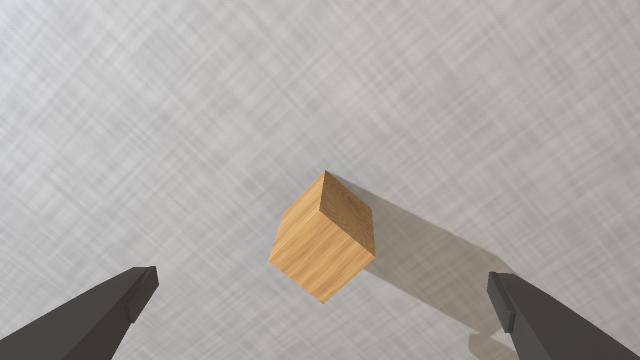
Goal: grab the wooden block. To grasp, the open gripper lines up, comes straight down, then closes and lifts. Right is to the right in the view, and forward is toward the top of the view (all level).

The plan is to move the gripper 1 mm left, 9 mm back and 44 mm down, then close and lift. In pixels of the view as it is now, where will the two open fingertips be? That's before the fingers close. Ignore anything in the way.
[200, 233] and [452, 236]

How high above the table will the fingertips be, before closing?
20 mm

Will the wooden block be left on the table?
No
